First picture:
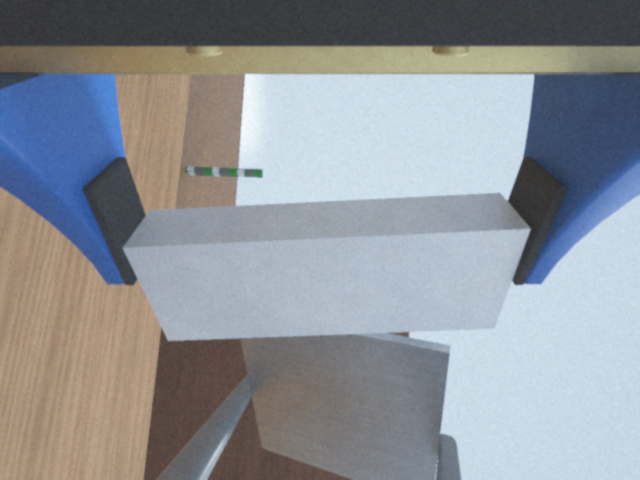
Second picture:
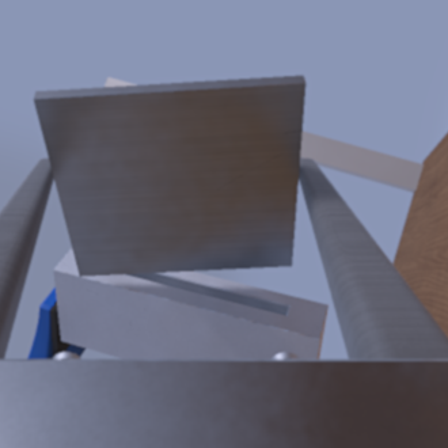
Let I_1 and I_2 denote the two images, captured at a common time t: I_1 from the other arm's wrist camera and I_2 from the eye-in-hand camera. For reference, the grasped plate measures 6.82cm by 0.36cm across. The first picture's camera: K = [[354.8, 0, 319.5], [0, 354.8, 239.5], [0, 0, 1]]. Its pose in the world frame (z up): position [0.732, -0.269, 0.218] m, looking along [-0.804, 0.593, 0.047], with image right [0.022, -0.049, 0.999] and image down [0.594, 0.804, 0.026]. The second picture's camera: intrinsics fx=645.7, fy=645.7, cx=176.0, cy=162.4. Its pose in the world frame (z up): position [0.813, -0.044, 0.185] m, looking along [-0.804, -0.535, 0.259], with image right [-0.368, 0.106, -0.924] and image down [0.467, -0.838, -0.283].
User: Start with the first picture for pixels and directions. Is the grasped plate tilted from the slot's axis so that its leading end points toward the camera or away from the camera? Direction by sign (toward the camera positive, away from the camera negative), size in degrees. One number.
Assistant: -11.6
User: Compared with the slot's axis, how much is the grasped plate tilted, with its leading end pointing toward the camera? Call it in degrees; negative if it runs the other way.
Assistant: -11.6
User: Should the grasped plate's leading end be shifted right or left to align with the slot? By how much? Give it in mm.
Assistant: right, 0.4 mm
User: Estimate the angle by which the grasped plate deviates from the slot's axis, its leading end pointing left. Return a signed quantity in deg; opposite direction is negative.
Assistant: 0.2
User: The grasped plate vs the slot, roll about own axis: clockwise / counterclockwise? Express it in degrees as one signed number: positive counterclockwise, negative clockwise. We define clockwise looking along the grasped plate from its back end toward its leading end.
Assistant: 20.3
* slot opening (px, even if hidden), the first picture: (332, 311)
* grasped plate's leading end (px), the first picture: (332, 326)
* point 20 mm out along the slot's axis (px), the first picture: (334, 352)
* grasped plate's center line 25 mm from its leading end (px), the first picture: (335, 385)
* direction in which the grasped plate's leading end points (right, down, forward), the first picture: [-0.06, -0.90, -0.42]
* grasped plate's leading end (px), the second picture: (185, 267)
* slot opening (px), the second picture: (183, 283)
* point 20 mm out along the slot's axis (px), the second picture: (184, 234)
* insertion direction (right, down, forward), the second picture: [-0.01, 0.86, 0.50]
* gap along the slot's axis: 6.8 mm
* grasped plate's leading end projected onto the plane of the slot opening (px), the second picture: (184, 283)
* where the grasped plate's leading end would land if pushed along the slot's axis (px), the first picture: (331, 310)
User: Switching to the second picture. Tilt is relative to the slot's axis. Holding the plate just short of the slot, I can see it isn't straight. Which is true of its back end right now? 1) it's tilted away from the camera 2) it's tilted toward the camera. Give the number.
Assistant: 2
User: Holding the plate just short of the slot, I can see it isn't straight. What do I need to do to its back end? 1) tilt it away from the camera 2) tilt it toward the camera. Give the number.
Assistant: 1
